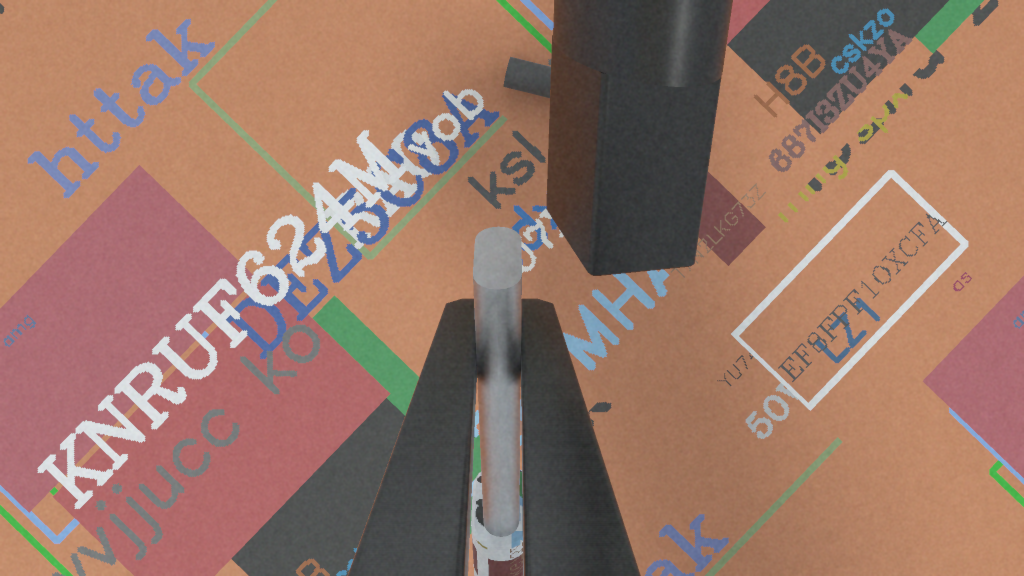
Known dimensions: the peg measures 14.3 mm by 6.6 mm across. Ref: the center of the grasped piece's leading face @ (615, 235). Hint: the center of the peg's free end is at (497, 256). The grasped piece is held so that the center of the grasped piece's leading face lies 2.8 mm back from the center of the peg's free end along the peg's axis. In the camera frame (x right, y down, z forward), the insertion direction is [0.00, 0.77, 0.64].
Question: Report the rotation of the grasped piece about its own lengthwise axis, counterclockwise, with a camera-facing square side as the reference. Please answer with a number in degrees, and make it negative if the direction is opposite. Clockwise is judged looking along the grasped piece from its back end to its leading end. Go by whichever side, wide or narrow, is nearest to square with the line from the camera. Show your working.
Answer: Across its leading end, its midline runs from (565, 240) to (663, 231)
Square to the camera, that would run from (563, 231) to (667, 239)
So it's rolled about 21° counterclockwise
Answer: +21
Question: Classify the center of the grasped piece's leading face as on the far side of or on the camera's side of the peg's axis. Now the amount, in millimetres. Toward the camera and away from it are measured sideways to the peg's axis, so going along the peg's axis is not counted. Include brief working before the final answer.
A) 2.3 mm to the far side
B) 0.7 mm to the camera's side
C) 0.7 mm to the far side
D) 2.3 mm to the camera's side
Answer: Leading end at (615, 235), peg at (497, 256)
Gap along the axis ≈ 2.8 mm
Pushed straight on, it lands at (613, 251)
Its miss has a component of 10.0 px away from the camera
Scale that way ≈ 4.35 px/mm
Offset = 10.0 / 4.35 = 2.3 mm
Answer: A
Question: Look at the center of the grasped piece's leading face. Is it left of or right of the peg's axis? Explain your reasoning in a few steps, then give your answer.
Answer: Leading end at (615, 235), peg at (497, 256)
Gap along the axis ≈ 2.8 mm
Pushed straight on, it lands at (613, 251)
Its miss has a component of 115.3 px right
Scale that way ≈ 7.17 px/mm
Offset = 115.3 / 7.17 = 16.1 mm
Answer: Right
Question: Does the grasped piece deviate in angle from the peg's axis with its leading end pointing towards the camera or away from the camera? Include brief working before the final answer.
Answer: If it were straight, the grasped piece would be seen about 54° from end-on
It's seen about 65° from end-on
Its back end leans 65 - 54 = 11° away from the camera, so its leading end points towards the camera
Answer: Towards
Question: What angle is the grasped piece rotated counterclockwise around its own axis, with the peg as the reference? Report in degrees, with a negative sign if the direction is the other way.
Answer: +13
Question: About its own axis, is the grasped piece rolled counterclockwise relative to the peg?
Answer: Yes
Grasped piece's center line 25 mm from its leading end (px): (630, 49)
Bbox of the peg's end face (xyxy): [472, 227, 521, 289]
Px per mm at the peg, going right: 7.2
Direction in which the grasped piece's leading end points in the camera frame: [-0.01, 0.87, 0.49]
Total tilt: 11 degrees
